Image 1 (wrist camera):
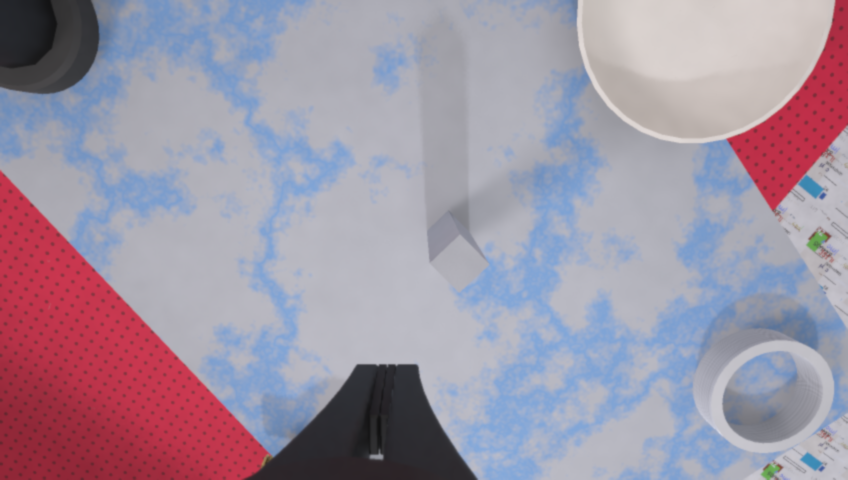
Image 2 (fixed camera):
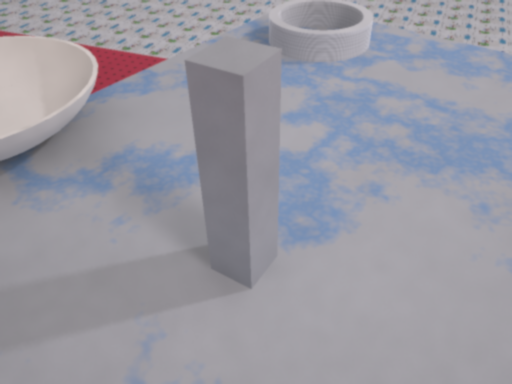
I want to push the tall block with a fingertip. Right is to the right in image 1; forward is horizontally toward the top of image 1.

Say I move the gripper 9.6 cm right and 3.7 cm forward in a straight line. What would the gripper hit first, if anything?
Nothing
